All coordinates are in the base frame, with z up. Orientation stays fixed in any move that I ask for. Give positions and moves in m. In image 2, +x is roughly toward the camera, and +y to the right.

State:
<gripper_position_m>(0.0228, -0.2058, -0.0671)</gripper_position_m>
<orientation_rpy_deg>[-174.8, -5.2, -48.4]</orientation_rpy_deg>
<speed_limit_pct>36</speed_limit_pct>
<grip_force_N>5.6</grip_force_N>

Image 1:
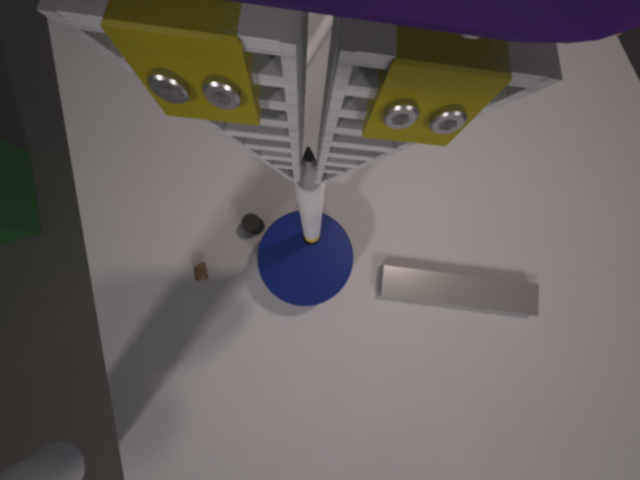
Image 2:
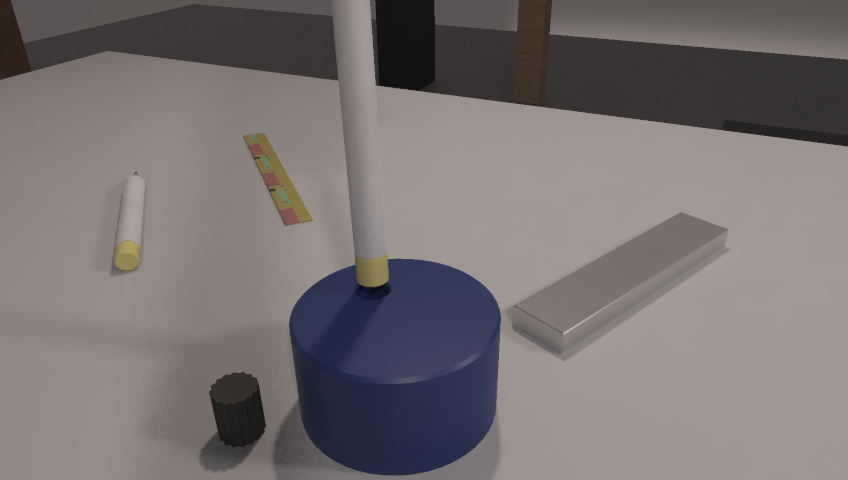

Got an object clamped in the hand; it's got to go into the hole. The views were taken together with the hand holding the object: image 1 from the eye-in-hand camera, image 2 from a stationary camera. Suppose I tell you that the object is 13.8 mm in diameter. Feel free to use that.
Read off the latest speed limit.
36%
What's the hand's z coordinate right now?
-0.0671
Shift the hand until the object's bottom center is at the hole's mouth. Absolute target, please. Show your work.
Now at (0.0228, -0.2058, -0.0671)
Move by (0.0013, -0.0003, -0.0034)
x: 0.0228 + 0.0013 = 0.0241
y: -0.2058 - 0.0003 = -0.2061
z: -0.0671 - 0.0034 = -0.0705
=> (0.0241, -0.2061, -0.0705)
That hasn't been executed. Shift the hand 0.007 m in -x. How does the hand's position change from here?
(-0.0070, 0.0000, 0.0000)
